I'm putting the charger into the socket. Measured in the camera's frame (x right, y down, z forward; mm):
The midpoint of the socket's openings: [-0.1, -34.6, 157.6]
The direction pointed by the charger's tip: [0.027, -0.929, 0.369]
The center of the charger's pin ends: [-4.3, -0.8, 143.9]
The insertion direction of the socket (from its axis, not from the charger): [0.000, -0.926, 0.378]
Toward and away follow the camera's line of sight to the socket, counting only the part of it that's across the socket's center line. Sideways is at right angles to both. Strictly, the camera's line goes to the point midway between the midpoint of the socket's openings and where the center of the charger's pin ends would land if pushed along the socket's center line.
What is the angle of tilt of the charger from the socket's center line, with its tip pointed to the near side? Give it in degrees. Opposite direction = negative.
0.6

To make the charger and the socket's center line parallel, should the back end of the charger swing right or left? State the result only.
Right

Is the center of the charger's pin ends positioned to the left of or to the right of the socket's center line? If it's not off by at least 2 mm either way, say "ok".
Left
